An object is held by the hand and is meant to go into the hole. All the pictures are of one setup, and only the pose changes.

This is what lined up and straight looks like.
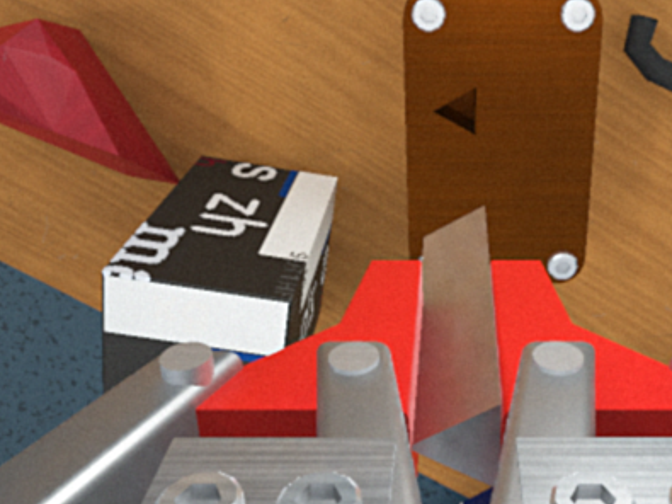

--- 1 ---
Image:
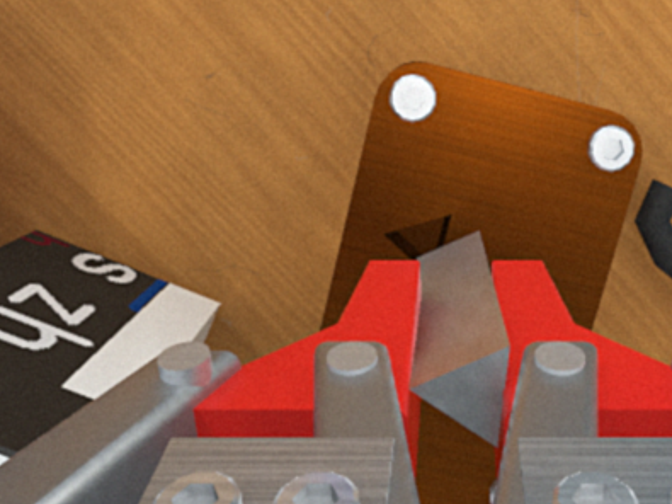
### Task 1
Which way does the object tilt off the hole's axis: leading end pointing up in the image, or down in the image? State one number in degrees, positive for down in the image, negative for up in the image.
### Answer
-1
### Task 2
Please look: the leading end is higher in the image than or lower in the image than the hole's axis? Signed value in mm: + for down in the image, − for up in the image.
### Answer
1.6
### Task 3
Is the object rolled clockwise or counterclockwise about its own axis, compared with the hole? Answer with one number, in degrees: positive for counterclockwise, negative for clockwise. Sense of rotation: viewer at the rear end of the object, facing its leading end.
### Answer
8
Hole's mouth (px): (423, 243)
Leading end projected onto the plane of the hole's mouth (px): (453, 252)

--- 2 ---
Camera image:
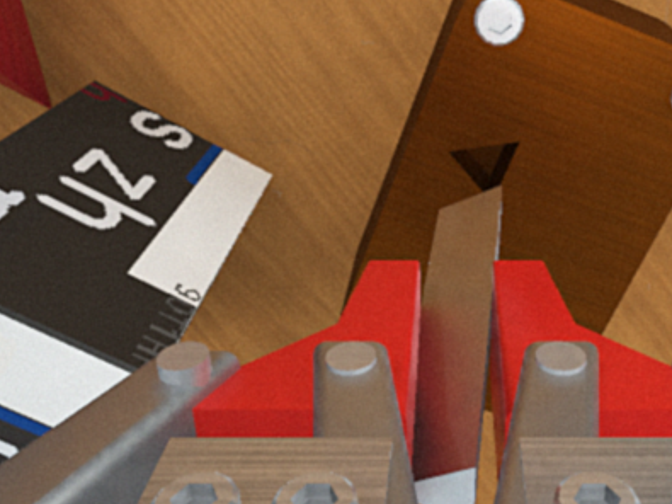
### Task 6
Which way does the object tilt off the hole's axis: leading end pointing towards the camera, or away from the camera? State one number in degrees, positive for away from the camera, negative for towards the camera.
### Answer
-13
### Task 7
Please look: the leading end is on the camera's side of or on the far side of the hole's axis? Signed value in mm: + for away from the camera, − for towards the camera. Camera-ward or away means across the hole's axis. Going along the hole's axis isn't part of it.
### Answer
3.1
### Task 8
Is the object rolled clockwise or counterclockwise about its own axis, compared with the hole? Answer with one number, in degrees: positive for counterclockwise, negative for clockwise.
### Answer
20
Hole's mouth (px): (486, 165)
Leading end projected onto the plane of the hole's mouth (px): (478, 185)

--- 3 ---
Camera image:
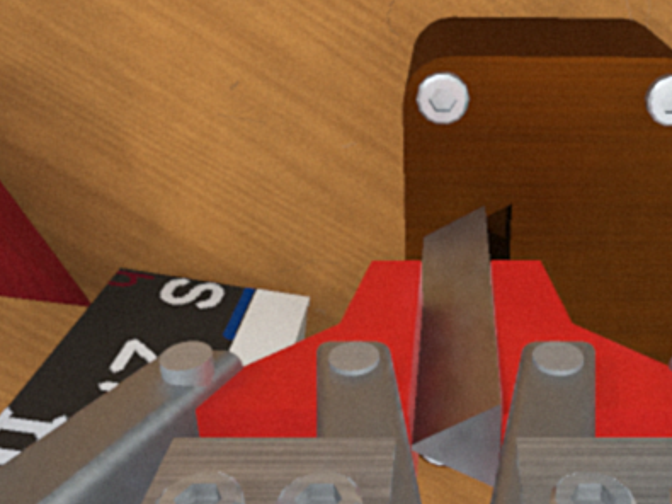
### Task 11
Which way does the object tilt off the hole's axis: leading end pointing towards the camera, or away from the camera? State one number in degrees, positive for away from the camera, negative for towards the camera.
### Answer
0
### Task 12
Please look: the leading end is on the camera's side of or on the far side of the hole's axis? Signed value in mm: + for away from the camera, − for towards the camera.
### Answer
-0.4
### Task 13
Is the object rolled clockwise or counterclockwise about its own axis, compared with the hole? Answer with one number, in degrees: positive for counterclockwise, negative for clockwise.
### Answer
1
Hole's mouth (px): (489, 237)
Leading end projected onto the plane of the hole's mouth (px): (464, 236)

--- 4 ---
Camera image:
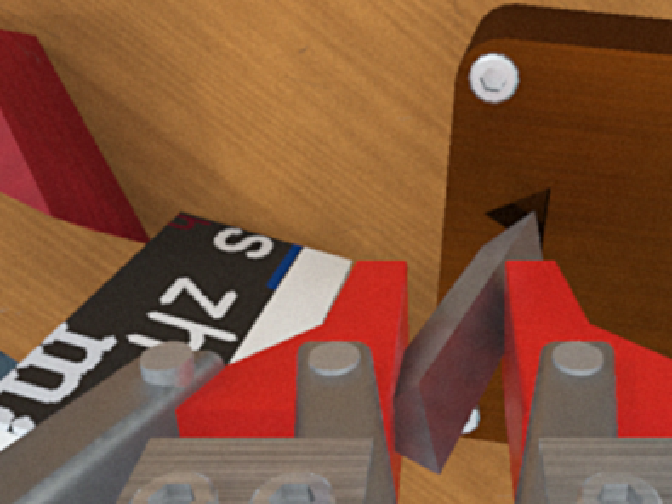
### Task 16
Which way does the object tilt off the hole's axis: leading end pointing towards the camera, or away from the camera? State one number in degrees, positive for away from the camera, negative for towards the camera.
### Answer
2
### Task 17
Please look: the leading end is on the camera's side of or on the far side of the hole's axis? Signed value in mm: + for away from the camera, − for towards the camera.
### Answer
1.6
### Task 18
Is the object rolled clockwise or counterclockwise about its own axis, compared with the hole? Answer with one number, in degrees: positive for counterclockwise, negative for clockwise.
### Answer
16
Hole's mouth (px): (525, 218)
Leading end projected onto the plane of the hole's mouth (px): (522, 227)

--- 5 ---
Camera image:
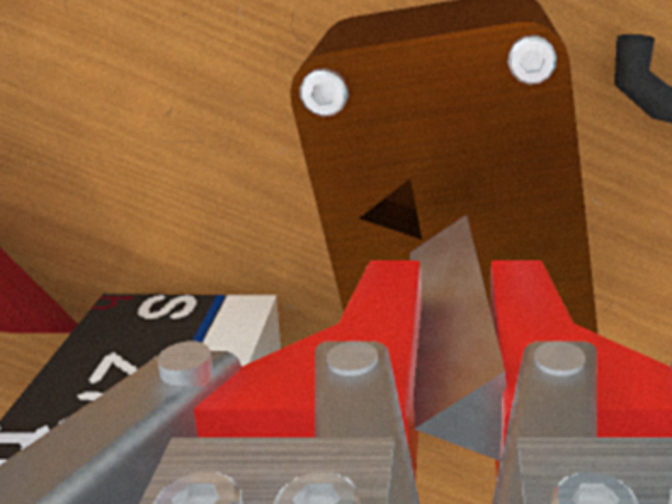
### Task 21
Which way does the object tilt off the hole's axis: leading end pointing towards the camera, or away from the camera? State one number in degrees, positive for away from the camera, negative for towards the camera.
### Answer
6
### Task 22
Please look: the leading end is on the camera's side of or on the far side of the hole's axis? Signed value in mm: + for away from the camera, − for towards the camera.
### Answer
0.3
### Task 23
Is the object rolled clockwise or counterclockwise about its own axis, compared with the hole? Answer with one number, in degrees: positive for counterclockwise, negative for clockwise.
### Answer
-5
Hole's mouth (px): (397, 212)
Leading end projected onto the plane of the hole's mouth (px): (449, 219)

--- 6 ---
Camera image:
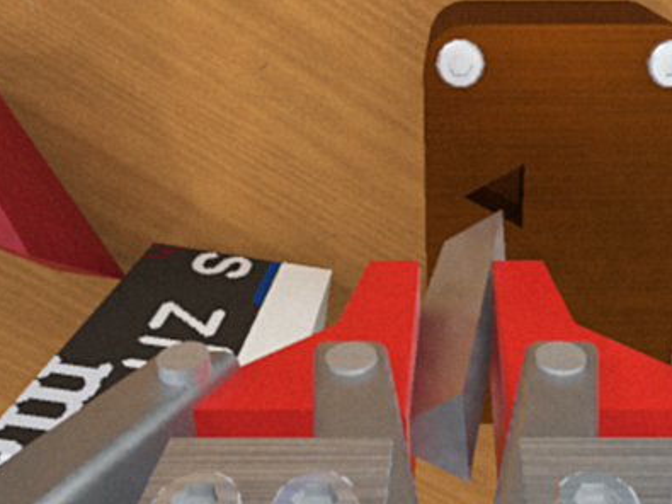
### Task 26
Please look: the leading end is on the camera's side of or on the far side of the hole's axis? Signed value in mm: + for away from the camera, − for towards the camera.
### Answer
2.6
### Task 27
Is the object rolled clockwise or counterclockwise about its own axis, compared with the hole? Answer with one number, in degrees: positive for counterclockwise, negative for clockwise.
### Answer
4
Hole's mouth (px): (503, 196)
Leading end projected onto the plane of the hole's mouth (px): (481, 214)

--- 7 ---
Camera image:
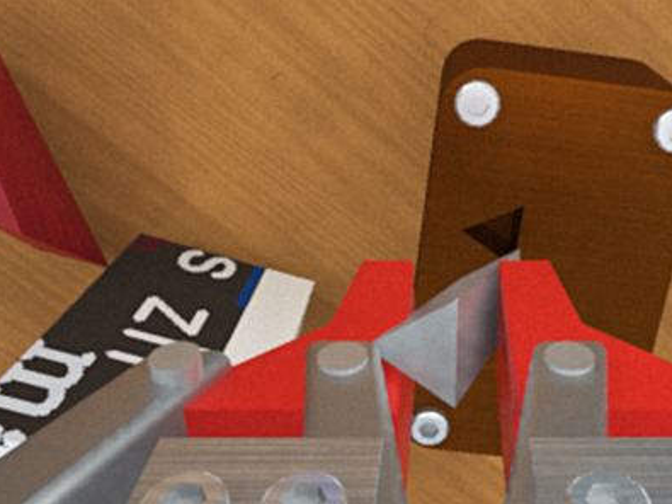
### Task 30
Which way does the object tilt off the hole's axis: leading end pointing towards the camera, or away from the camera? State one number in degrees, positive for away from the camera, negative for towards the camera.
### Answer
19
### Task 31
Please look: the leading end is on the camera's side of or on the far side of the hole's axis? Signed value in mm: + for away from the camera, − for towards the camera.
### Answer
2.0
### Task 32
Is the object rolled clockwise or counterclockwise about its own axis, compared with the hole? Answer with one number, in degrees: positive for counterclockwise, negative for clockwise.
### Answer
8
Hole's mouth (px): (499, 234)
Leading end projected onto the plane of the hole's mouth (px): (494, 247)
